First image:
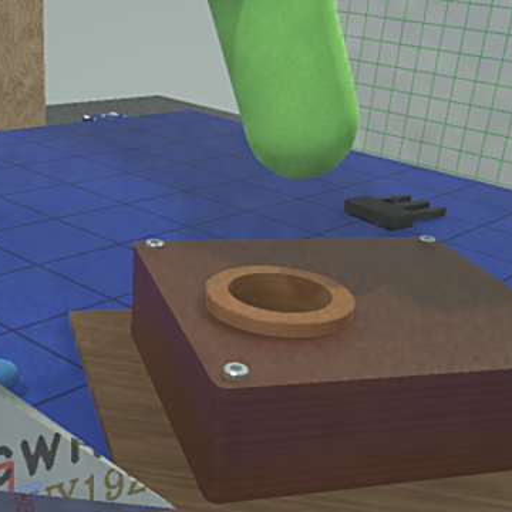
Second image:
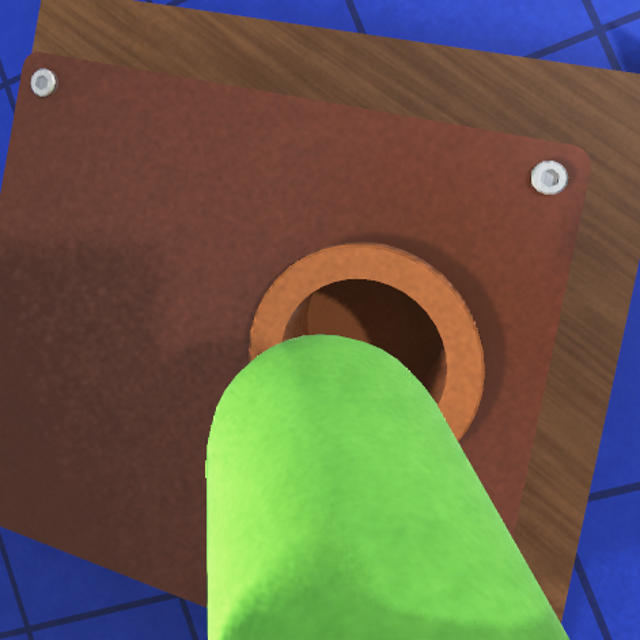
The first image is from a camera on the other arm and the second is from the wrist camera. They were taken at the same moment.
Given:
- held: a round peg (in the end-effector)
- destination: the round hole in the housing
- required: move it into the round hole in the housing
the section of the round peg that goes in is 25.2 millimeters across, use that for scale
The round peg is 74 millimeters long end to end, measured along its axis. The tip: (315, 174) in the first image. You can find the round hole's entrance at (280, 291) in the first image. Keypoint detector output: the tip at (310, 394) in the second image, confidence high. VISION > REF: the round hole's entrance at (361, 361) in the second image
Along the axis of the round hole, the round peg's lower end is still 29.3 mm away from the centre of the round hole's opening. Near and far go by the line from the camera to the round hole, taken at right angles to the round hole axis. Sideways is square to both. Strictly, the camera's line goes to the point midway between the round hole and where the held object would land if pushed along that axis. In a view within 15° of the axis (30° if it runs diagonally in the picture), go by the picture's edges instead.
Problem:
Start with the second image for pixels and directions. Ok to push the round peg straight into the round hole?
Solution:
Not yet. Tilt the round peg's back end 21° left and 6° to the near side, pivoting on its tip. Shift the round peg 4.3 mm right and 2.0 mm to the far side. Then guide it straight in.
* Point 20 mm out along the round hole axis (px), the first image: (290, 211)
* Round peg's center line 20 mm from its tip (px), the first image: (292, 84)
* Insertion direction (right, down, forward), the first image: [-0.08, 0.88, 0.47]
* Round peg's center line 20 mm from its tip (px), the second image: (341, 511)
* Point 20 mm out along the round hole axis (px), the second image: (346, 402)
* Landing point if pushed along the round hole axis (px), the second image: (340, 337)
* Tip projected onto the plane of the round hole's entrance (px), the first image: (299, 295)

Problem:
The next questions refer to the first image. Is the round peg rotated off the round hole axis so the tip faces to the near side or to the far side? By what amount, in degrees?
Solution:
1° to the near side

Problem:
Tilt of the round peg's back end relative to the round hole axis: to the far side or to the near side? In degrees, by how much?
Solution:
1° to the far side
